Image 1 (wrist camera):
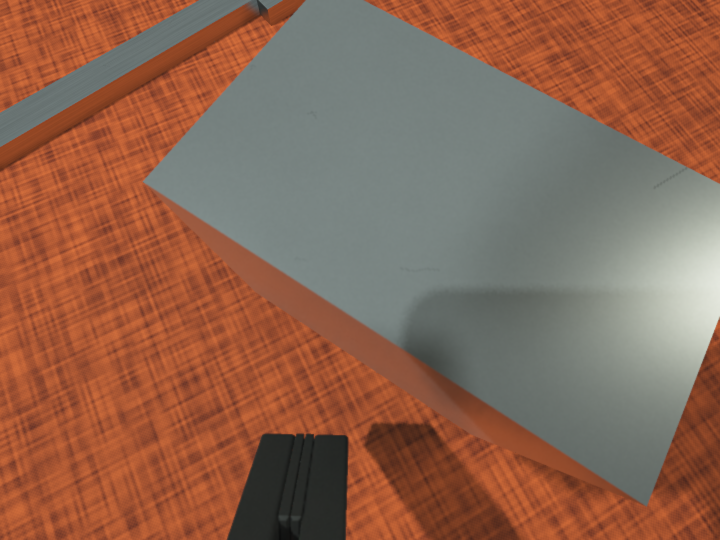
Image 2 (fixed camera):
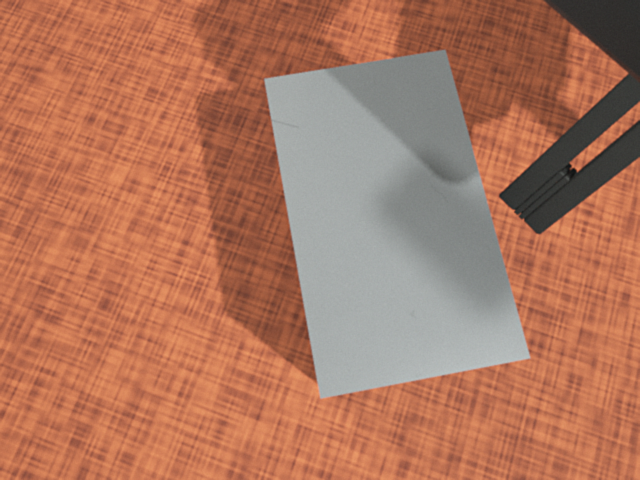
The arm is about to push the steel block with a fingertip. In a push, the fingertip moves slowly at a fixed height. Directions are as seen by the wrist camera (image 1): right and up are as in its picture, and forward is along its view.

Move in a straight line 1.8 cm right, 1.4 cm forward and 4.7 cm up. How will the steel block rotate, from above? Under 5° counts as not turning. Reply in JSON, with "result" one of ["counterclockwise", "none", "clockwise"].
{"result": "clockwise"}
